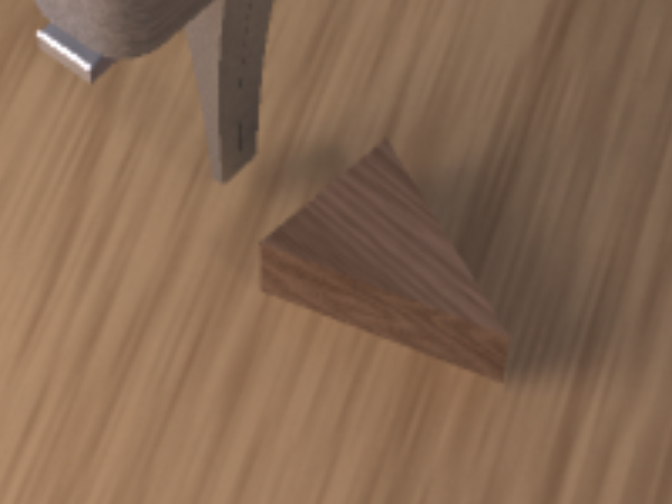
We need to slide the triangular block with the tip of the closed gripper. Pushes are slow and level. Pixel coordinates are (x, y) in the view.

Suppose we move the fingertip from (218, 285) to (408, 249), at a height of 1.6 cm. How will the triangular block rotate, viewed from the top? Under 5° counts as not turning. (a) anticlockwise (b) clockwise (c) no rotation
b
